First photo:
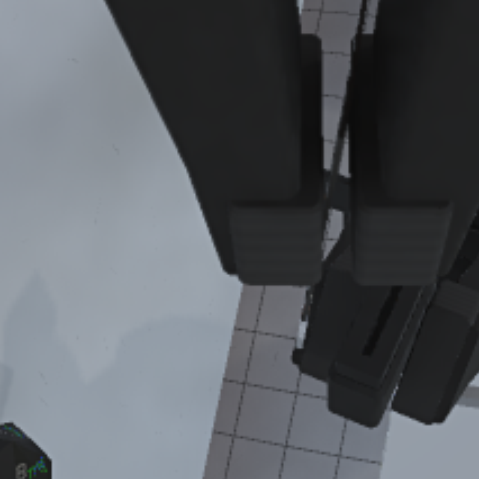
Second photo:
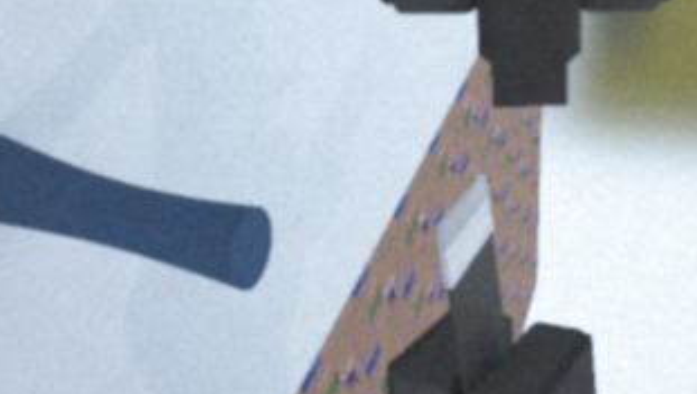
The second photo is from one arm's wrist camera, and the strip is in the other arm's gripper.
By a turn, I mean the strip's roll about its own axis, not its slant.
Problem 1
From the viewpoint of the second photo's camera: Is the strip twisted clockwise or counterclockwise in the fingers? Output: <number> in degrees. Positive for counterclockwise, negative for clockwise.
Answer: 9.0
